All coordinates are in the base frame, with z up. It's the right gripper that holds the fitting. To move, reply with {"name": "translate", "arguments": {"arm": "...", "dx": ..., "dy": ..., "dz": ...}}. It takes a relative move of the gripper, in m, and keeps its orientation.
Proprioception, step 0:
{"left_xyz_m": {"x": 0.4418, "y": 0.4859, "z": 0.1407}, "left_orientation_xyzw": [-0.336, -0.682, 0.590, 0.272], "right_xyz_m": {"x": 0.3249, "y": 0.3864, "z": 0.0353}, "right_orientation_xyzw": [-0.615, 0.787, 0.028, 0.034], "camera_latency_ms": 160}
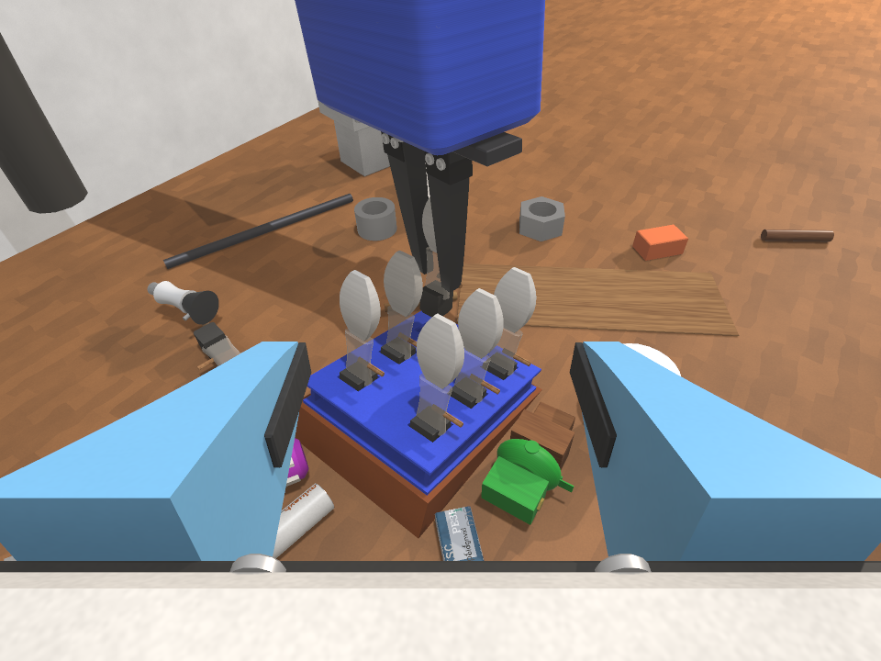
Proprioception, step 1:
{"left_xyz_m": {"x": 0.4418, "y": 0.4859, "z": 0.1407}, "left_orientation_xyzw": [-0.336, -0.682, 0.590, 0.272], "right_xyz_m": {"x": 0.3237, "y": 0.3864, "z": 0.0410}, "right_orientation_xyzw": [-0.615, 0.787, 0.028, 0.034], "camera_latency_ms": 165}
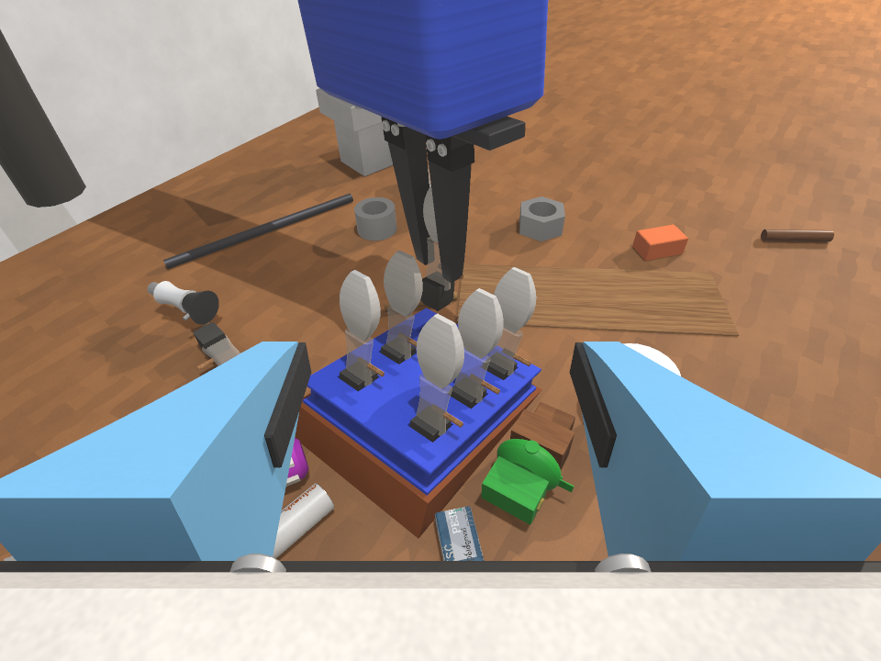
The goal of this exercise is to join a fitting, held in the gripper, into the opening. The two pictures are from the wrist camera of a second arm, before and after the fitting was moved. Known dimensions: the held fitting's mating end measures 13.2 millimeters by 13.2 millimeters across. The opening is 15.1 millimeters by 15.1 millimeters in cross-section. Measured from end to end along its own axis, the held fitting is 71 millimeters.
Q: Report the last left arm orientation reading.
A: [-0.336, -0.682, 0.590, 0.272]
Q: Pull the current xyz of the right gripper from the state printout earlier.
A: {"x": 0.3237, "y": 0.3864, "z": 0.0410}
